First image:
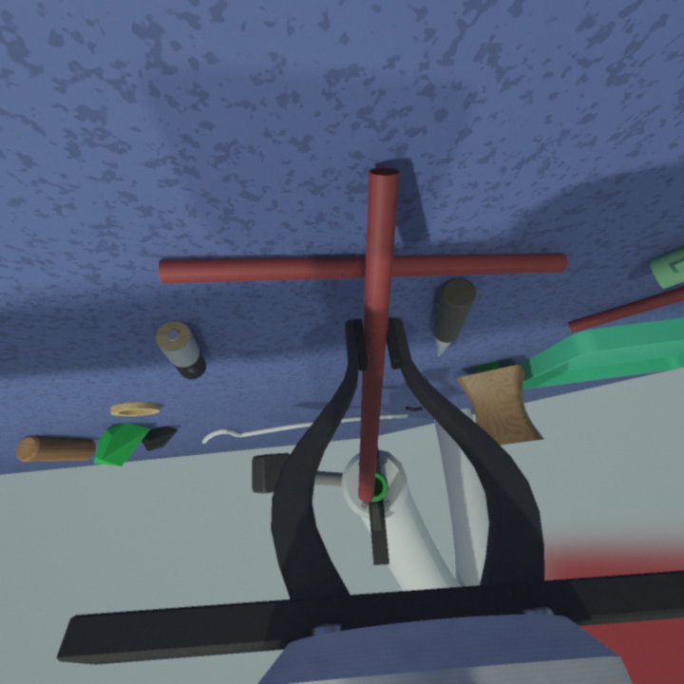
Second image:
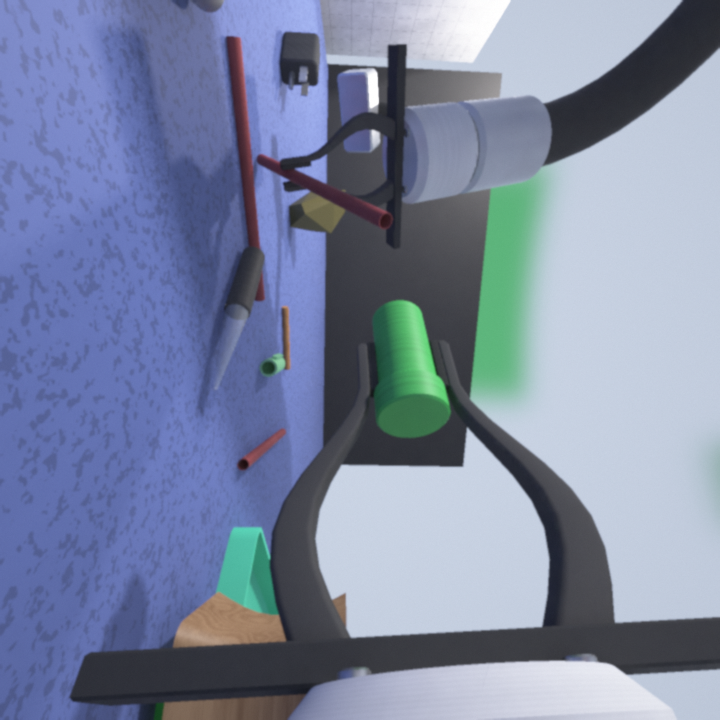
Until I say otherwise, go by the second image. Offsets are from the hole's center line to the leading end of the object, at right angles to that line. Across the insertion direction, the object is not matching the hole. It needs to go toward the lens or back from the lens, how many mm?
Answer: Back from the lens, 3.1 mm.
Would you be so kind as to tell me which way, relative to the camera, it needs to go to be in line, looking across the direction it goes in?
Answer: Away from the camera
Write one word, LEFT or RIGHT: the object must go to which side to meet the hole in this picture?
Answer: LEFT
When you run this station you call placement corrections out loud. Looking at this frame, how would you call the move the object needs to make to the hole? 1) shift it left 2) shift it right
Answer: 1
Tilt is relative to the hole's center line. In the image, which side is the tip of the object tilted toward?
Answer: Right
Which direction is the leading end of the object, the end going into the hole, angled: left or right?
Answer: right
